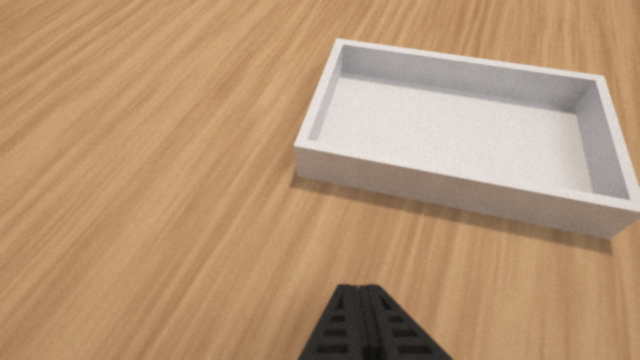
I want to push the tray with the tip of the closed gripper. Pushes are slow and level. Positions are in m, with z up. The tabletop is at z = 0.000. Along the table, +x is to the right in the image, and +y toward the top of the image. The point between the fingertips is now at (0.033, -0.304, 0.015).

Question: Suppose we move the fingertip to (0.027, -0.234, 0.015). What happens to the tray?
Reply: It slides, and turns clockwise by about 15° (seen from above).
